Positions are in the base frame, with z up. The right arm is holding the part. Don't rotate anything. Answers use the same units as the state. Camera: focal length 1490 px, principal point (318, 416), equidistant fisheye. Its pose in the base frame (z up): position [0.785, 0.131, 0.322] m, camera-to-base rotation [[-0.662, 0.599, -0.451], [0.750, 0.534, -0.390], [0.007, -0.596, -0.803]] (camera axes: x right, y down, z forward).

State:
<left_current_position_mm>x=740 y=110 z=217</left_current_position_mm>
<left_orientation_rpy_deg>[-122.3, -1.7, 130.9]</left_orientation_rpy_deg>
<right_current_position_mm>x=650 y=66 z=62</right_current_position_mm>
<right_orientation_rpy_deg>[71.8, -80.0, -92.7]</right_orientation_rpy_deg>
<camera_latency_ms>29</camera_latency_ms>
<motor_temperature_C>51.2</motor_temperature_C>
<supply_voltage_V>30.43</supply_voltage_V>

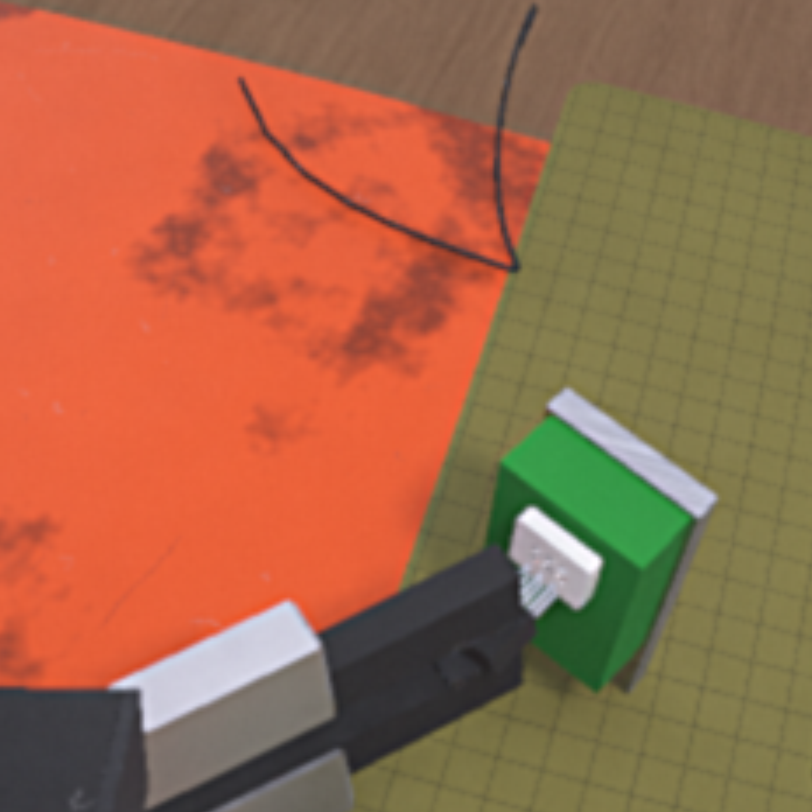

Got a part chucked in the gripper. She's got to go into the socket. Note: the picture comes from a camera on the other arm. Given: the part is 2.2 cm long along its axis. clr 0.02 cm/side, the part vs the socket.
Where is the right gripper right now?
x=650 y=66 z=62
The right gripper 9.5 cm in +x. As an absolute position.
x=745 y=66 z=62
